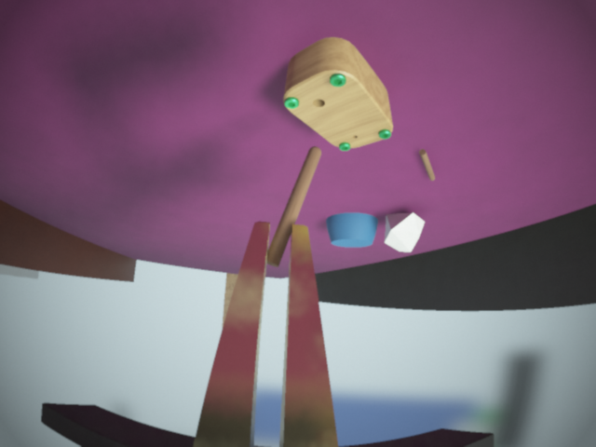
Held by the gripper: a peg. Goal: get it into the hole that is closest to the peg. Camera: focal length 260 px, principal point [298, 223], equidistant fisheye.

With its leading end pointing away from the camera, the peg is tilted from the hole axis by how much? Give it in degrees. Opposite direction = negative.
7
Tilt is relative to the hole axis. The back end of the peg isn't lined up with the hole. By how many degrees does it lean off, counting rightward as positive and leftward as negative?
-15°
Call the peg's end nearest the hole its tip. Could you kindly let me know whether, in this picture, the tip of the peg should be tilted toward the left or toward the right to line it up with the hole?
The tip should be tilted toward the left.
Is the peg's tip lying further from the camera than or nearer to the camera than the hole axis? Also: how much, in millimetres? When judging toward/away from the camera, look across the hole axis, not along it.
1.7 mm further
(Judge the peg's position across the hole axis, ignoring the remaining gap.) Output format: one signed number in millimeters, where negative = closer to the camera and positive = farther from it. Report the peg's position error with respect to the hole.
1.7
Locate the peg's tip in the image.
[316, 148]
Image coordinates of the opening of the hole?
[319, 103]
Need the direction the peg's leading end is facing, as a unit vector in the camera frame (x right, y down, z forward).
[0.33, -0.88, 0.35]
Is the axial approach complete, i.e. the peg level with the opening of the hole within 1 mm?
No
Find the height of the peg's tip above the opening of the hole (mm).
20.2
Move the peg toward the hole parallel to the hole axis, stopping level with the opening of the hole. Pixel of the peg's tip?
[318, 106]
